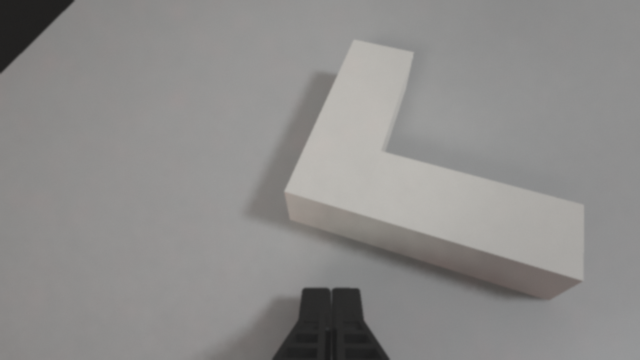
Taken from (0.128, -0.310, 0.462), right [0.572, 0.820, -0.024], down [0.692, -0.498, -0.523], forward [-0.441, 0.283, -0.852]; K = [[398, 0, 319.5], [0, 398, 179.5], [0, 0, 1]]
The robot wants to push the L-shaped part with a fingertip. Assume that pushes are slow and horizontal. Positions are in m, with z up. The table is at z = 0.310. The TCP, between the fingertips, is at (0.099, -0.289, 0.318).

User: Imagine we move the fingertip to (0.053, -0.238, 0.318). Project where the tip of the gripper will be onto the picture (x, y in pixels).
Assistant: (364, 150)

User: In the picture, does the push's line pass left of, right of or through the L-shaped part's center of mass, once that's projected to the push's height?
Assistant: Left of it

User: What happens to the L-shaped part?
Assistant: It slides, and turns clockwise by about 25° (seen from above).
